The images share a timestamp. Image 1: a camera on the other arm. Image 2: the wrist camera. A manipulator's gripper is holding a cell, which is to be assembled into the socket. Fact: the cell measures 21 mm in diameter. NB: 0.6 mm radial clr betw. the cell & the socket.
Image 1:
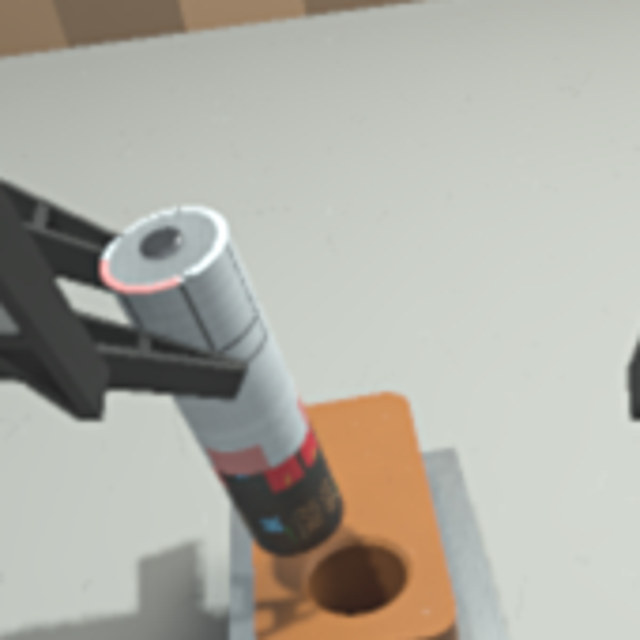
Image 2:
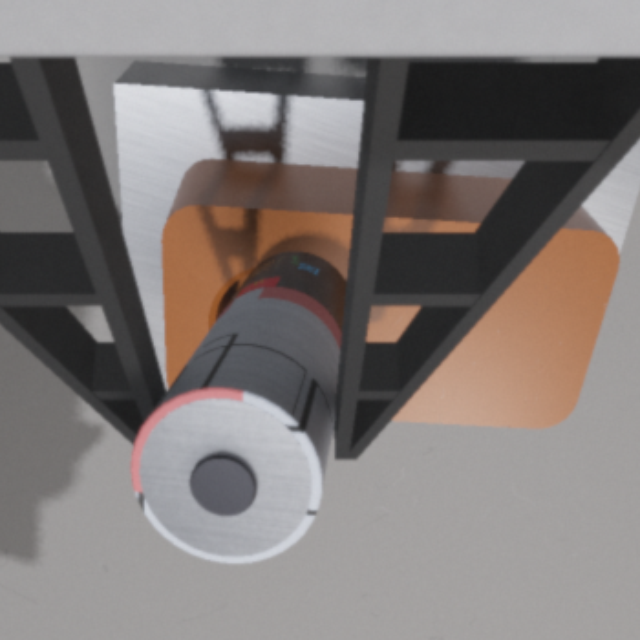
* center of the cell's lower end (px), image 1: (297, 518)
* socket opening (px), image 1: (356, 574)
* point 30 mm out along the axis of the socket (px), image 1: (334, 470)
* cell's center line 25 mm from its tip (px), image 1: (258, 438)
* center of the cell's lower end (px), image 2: (296, 311)
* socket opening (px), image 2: (270, 327)
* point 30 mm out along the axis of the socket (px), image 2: (266, 399)
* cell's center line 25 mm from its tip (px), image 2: (278, 354)
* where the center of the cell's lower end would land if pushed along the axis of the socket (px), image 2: (295, 279)
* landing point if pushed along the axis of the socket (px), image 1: (310, 567)

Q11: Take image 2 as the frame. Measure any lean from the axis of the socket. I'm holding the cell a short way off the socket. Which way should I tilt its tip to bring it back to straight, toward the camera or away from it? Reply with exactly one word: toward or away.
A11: toward

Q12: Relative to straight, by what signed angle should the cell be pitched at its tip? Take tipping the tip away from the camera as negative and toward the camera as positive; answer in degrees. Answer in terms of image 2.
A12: +8°

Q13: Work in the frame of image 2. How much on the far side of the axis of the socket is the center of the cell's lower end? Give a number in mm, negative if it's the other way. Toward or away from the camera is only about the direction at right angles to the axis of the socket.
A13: -10

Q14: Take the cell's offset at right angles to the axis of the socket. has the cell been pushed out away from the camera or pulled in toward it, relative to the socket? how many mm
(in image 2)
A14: pulled in toward the camera, 10 mm

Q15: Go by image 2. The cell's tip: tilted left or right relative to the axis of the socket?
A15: right

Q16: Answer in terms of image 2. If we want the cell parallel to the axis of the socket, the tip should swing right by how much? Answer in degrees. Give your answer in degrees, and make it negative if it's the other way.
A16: -7

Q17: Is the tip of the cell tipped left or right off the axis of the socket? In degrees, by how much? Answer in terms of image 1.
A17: 8° right

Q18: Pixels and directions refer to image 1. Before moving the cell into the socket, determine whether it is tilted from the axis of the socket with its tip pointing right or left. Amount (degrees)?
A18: 8° right
